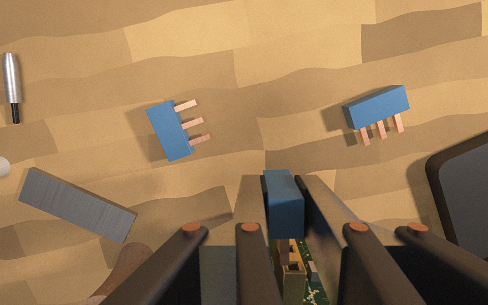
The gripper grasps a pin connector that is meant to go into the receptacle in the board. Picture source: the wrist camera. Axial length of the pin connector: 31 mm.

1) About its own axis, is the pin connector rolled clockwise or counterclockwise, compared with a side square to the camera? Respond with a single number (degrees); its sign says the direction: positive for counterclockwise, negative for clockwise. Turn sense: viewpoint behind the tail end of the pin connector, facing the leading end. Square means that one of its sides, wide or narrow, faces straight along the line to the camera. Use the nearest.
7
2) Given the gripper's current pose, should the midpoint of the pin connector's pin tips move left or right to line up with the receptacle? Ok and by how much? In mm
right, 3.5 mm
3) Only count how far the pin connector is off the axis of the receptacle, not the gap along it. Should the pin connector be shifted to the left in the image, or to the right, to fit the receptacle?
It should be shifted to the right.
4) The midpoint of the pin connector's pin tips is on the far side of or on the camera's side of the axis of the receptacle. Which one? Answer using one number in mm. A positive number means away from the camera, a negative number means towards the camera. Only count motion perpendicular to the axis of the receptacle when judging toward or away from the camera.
-2.3
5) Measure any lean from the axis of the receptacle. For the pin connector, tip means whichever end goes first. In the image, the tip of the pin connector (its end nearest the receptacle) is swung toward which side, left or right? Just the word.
right
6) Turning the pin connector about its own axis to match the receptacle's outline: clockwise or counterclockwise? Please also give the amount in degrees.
counterclockwise, 2°
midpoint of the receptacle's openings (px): (288, 248)
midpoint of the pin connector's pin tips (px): (280, 246)
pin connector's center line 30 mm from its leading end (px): (280, 184)
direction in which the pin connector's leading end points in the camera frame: [0.03, 0.97, 0.23]
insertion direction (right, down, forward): [-0.05, 0.97, 0.25]
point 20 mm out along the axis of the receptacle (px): (292, 209)
